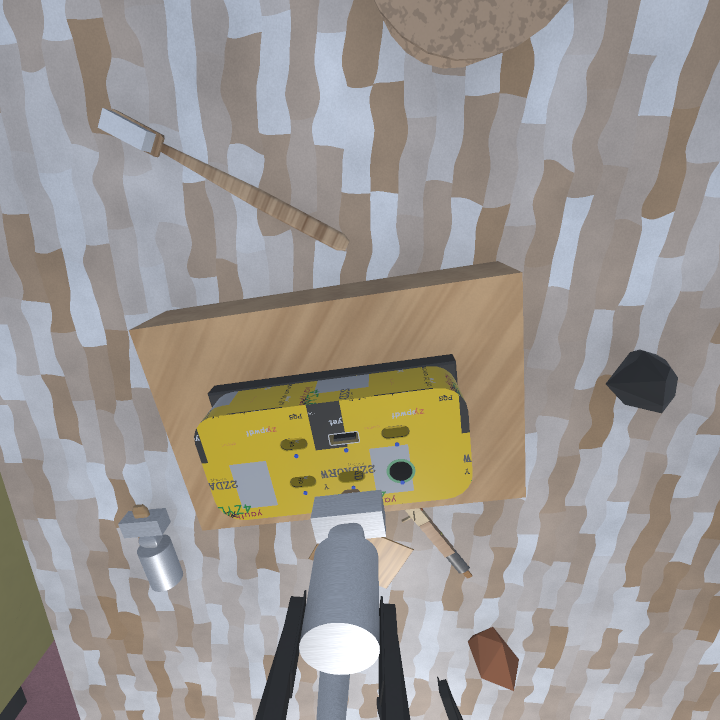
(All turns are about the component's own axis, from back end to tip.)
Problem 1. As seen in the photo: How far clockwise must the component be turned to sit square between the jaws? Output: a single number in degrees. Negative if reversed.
13

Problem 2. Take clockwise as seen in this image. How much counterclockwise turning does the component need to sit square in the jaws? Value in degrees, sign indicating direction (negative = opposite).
-13

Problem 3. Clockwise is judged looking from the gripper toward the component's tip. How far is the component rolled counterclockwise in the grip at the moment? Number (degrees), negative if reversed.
13

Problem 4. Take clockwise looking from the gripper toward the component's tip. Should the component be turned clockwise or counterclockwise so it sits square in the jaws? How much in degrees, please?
clockwise, 13°
